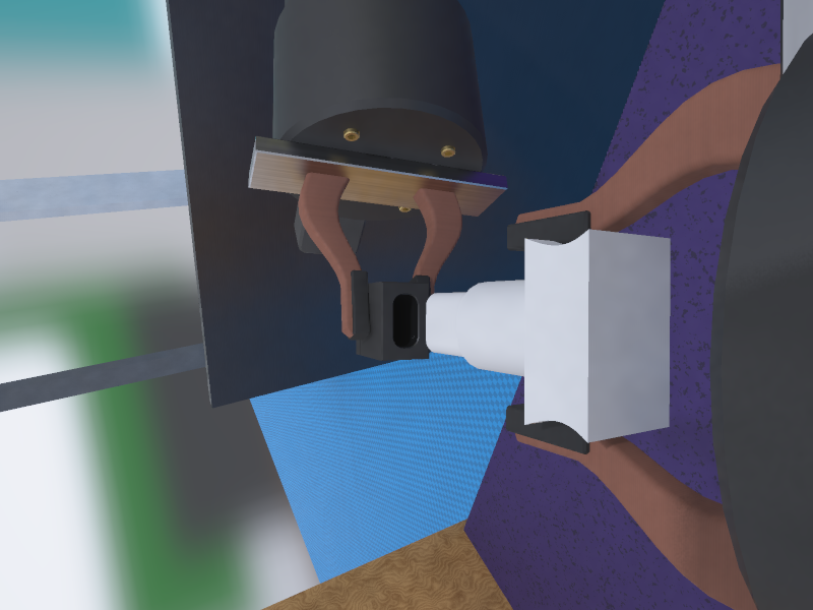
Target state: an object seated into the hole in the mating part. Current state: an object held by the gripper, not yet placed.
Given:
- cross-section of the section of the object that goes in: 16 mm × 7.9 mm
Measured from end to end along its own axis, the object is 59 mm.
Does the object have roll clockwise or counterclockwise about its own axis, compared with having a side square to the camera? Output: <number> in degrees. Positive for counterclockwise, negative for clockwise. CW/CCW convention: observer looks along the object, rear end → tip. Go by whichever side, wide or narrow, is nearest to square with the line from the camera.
4
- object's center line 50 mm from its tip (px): (588, 331)
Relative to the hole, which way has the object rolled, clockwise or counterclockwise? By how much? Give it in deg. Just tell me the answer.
0°
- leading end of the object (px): (437, 322)
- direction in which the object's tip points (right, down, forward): [-0.52, 0.00, 0.86]
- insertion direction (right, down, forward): [-0.38, 0.01, 0.93]
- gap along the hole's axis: 22.4 mm
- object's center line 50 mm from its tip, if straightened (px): (556, 329)
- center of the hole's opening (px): (406, 320)
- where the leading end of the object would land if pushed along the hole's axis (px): (406, 321)
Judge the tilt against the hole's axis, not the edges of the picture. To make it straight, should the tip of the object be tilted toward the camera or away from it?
The tip should be tilted 9° away from the camera.
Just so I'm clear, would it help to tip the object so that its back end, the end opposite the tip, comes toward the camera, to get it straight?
Yes
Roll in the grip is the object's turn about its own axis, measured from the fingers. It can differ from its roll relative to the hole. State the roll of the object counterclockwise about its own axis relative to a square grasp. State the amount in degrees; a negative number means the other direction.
0
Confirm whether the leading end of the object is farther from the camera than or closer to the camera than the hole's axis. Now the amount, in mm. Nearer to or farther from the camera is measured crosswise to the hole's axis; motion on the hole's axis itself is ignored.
0.0 mm
